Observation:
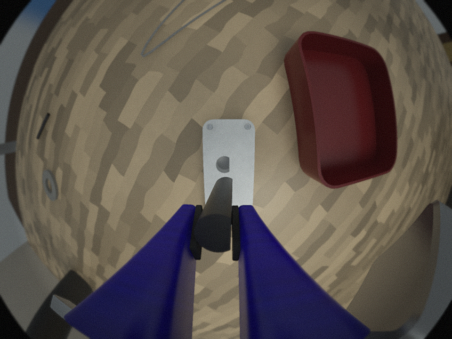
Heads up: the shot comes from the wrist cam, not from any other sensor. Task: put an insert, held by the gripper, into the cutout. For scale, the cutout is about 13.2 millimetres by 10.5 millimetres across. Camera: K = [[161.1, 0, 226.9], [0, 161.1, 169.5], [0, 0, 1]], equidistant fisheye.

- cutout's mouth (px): (224,164)
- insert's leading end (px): (225,188)
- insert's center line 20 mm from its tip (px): (223,201)
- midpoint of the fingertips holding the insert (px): (217,212)
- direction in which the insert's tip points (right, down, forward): [0.04, -0.16, 0.99]
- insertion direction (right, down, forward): [0.00, -0.22, 0.97]
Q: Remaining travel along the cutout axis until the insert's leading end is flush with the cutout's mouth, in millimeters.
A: Hard to tell from nearly end-on: probably 35 to 48 mm. A look from the side would help.
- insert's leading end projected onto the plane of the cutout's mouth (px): (226,171)
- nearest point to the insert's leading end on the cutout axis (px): (223,178)
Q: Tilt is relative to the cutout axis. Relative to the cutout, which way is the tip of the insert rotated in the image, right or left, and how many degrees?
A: Right, 2.3 degrees
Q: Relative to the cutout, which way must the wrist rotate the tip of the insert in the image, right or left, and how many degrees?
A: Left, 2.3 degrees
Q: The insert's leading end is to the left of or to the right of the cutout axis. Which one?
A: right
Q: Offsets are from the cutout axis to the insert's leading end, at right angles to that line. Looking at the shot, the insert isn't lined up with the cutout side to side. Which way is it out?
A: Right
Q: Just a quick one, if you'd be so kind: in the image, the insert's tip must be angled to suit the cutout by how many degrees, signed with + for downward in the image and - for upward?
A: -3.6°
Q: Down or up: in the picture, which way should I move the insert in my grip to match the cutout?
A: up
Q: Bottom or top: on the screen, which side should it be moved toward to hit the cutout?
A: top
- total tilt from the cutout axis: 4.3°
